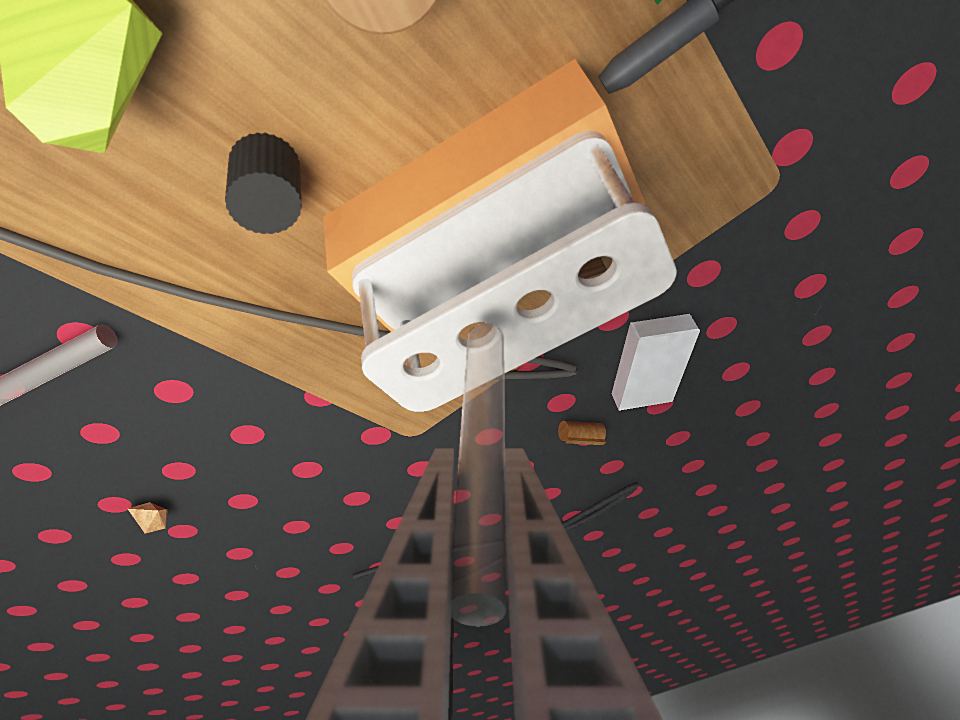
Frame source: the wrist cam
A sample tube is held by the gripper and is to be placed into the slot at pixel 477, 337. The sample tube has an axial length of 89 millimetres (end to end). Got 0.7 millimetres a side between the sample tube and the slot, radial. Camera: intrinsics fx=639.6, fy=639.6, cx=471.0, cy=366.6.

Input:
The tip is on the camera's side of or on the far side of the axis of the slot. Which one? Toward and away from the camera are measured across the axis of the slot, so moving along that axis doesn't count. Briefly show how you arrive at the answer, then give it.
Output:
Tip at (485, 336), slot at (477, 337)
Gap along the axis ≈ 10.2 mm
Pushed straight in, it lands at (478, 312)
Its miss has a component of 23.5 px towards the camera
Scale that way ≈ 2.18 px/mm
Offset = 23.5 / 2.18 = 10.8 mm
Answer: camera's side

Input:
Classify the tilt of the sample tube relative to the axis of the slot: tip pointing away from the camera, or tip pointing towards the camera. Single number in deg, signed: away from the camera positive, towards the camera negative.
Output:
15

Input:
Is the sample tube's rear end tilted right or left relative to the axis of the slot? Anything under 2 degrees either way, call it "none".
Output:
left

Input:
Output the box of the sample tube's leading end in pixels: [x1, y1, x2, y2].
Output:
[469, 323, 502, 350]

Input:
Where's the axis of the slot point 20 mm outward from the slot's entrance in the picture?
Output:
(490, 385)

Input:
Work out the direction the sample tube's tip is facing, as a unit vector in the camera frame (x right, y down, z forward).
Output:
[0.04, -0.61, 0.79]

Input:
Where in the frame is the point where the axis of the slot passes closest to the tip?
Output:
(484, 361)
